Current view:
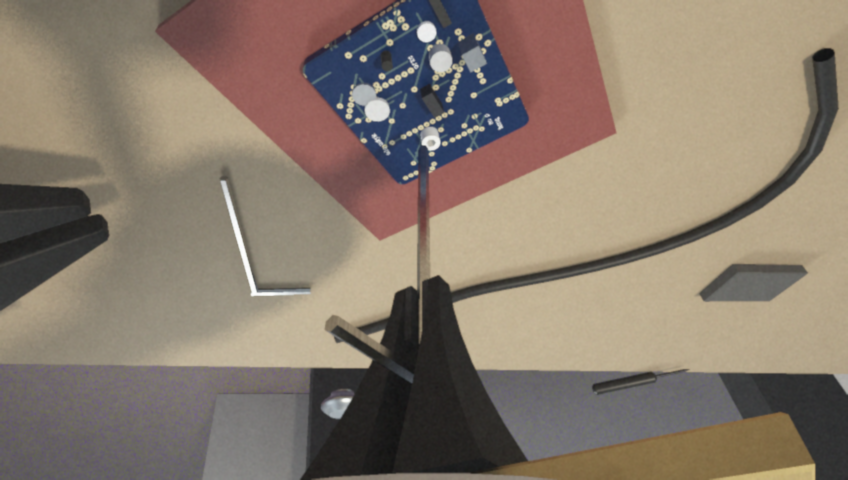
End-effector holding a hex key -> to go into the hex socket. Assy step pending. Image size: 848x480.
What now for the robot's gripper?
Swing the hex key's back end 6 degrees to the right and 4 degrees away from the viewer, pivoting on its tip. Turn it 4 degrees clockwise, as seen from its back end. Move the hex key 0.0027 m to the right and 0.0074 m away from the viewer. Then slide it straight in.
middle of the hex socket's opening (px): (431, 143)
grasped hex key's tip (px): (423, 148)
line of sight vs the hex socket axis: 39 degrees
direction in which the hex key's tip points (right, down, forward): [-0.02, -0.75, 0.66]
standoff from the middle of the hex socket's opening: 0.0110 m
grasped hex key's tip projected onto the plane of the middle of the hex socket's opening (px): (419, 126)
